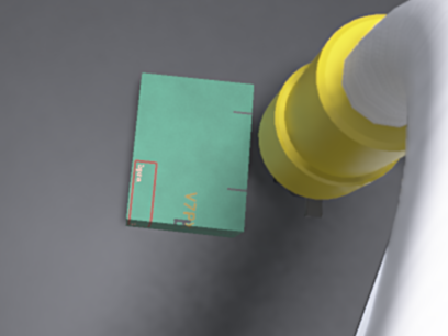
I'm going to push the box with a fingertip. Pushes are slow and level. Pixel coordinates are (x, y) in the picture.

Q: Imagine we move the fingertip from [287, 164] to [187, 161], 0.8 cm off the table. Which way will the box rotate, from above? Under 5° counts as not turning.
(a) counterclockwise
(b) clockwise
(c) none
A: c
